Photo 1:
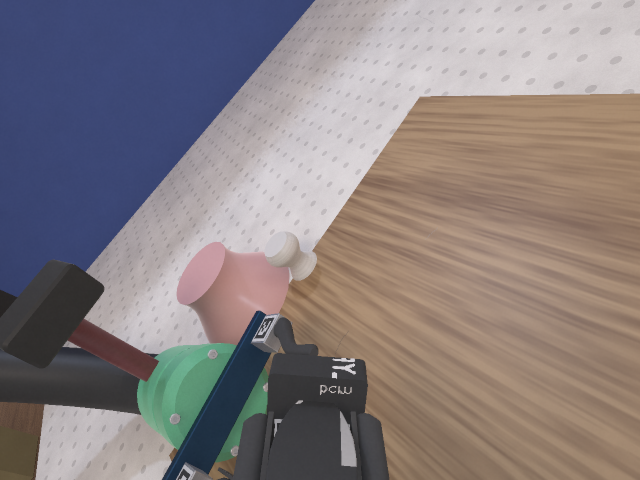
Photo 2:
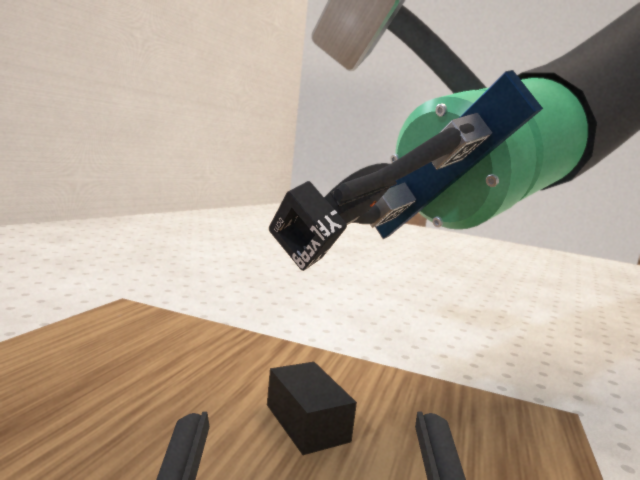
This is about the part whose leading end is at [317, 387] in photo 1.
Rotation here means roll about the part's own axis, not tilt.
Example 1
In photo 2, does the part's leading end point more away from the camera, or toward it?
toward
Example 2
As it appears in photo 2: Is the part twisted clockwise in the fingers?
no
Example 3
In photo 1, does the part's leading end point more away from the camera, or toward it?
away
